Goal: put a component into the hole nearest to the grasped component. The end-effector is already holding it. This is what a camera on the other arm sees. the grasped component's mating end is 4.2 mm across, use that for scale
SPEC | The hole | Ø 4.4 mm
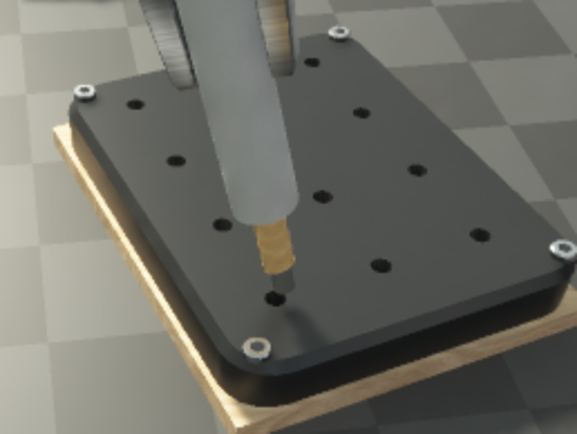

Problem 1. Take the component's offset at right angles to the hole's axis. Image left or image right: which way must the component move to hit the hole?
Image left

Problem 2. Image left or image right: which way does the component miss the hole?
Image right

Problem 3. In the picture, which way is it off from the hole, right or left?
right

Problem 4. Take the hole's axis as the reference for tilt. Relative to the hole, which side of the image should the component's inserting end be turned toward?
Left
